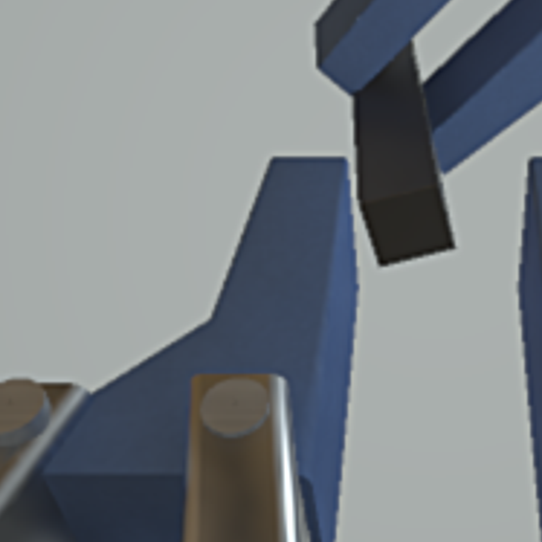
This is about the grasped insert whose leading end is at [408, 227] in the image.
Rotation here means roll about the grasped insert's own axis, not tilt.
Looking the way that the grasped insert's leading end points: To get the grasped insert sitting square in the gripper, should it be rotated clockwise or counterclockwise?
clockwise
